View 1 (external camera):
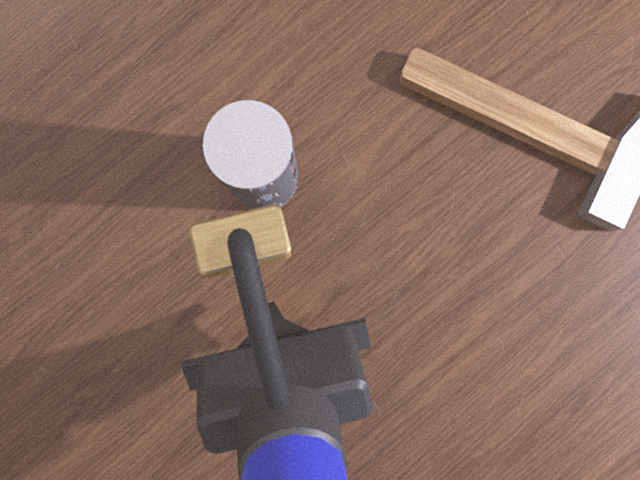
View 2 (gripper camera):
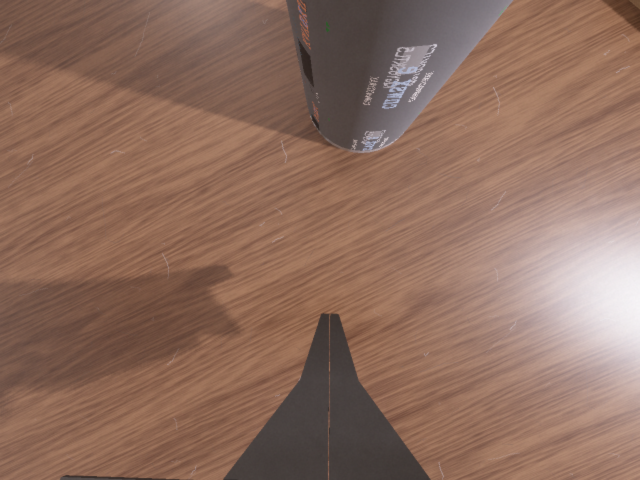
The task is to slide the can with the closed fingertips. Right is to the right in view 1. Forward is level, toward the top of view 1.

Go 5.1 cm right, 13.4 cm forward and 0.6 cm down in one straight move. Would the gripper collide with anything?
Yes.
